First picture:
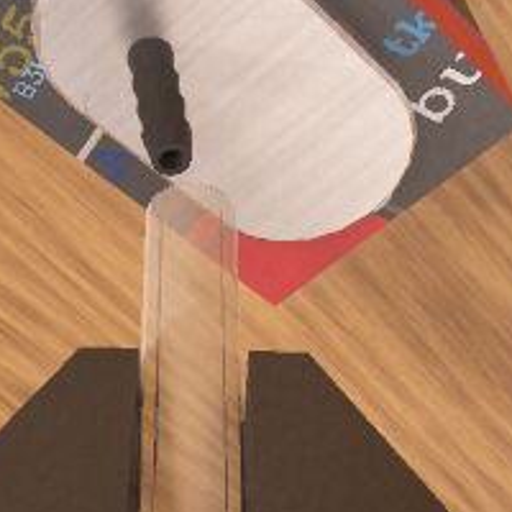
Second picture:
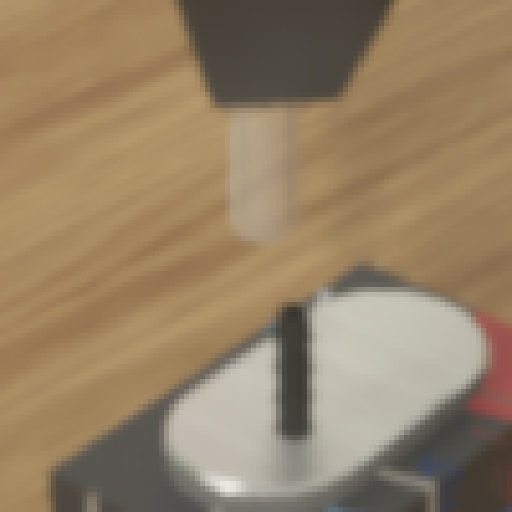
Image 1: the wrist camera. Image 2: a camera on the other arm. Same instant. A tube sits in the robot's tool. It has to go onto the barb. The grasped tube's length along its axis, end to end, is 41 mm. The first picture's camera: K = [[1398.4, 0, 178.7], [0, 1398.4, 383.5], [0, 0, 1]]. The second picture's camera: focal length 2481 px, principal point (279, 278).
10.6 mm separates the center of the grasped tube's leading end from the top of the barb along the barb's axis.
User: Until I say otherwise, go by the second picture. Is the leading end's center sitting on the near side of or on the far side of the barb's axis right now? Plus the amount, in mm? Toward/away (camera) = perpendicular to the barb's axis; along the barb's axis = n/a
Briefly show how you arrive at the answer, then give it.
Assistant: The second picture: leading end at (265, 224), barb at (293, 310)
The first picture: leading end at (190, 215), barb at (171, 160)
Let g be the gap along the axis, d the offset away from the second picture's camera, and s the offset to the right in the second picture
s ≈ -2.8 mm
In the second picture it looks 8.7 mm out along the axis: 0.84 g + 0.55 d = 8.7
In the first picture it looks 0.5 mm across the axis (right is positive): 0.96 d - 0.28 s = 0.5
Solving: g = 10.6 mm, d = -0.3 mm
Answer: Near side, 0.3 mm

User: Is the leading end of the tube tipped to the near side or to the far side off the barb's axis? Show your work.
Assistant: Leading end at (265, 224)
10 mm back along its center line: (264, 144)
If it were straight, that would be at (263, 136)
The difference has a component of 6.9 px to the near side
At about 5.01 px/mm, that's 6.9 / 5.01 = 1.4 mm
Its back end leans asin(1.4 / 10) = 8° that way, so its leading end points to the far side
Answer: Far side
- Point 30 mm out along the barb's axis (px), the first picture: (228, 431)
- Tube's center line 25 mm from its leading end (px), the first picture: (190, 468)
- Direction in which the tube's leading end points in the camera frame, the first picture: [0.01, -0.72, 0.69]
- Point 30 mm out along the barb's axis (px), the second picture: (291, 49)
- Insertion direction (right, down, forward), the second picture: [0.01, 0.84, 0.54]
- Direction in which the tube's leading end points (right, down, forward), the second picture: [0.00, 0.76, 0.65]
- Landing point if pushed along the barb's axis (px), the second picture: (266, 312)
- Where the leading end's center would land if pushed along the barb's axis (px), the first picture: (172, 131)

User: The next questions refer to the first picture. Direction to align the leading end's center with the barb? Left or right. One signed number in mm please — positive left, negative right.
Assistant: 0.6

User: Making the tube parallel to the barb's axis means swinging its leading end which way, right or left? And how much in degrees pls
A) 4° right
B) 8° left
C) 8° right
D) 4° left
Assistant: B

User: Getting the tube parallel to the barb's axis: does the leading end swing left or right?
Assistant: Left
